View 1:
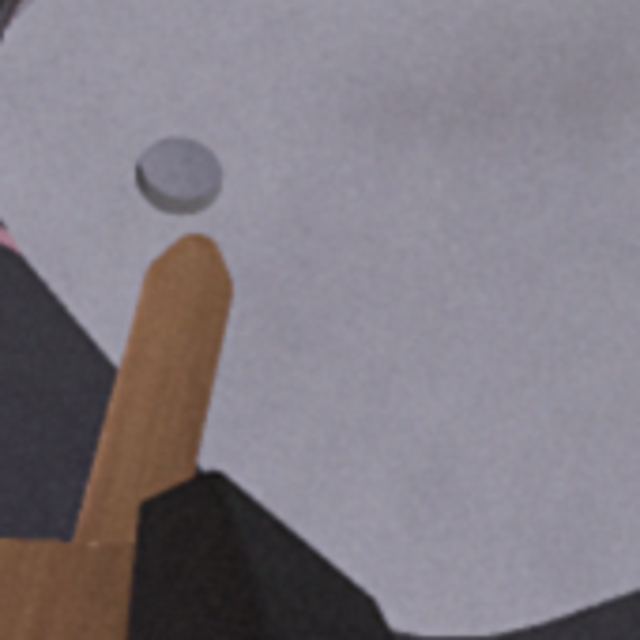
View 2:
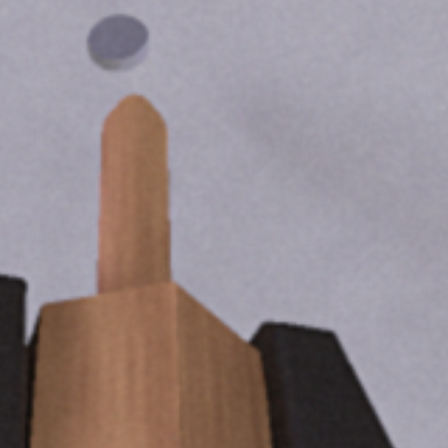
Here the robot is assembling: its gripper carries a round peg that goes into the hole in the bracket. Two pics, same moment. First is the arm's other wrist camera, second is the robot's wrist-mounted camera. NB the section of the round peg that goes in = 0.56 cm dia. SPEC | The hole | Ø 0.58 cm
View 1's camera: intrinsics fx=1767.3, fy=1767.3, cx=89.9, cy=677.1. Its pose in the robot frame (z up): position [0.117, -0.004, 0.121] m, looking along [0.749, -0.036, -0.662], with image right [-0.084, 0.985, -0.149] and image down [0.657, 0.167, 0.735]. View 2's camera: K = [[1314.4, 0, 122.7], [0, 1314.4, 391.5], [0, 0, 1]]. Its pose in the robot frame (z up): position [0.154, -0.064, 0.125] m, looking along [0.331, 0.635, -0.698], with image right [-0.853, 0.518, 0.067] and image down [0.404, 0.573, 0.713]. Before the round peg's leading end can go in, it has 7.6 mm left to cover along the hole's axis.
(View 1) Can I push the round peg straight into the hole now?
Not yet. Swing the round peg's tail end 4° closer to the camera, pivoting on its tip. Shift the round peg 2.0 mm left. Then slide it straight in.
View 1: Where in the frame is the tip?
(196, 252)
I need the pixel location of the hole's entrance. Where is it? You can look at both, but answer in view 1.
(179, 177)
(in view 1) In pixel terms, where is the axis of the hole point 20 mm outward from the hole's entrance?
(139, 367)
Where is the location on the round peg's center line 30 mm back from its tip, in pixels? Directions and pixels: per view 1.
(109, 613)
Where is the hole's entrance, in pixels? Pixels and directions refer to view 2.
(118, 43)
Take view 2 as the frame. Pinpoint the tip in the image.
(134, 109)
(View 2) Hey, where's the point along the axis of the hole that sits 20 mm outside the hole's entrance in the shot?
(135, 178)
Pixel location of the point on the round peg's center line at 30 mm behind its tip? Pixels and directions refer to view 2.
(134, 351)
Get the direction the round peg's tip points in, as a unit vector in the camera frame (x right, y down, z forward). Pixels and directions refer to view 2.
[0.01, -0.72, 0.70]
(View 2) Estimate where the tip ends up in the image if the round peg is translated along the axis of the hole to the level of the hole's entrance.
(128, 61)
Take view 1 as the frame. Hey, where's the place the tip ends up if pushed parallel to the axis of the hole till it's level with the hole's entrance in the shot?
(209, 185)
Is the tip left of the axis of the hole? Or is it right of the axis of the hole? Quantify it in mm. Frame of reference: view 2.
right, 0.6 mm
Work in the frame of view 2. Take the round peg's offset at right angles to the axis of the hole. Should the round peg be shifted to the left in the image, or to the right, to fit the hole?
It should be shifted to the left.
